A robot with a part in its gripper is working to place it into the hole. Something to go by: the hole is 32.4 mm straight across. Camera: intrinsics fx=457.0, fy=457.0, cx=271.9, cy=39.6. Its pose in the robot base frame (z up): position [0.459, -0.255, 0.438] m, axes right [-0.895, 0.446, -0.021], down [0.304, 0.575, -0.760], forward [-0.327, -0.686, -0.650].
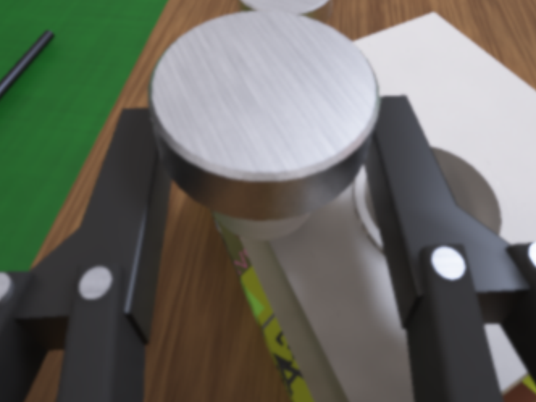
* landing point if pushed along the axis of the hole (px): [262, 190]
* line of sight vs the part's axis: 32°
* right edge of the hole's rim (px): [501, 213]

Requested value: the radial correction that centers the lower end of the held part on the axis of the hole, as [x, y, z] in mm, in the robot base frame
[-35.6, 20.9, 0.0]

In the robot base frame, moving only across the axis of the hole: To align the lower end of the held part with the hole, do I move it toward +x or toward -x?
-x

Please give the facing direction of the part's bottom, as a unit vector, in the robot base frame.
[0.04, -0.02, -1.00]
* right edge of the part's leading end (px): [314, 201]
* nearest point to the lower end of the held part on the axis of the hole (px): [431, 197]

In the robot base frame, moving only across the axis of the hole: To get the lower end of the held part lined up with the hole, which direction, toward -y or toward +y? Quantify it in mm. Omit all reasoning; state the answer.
20.9 mm +y

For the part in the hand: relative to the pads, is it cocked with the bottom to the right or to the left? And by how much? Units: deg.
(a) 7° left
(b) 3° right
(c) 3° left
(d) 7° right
c
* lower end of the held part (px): [262, 188]

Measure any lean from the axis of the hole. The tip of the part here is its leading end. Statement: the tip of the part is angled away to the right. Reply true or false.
false
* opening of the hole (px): [430, 198]
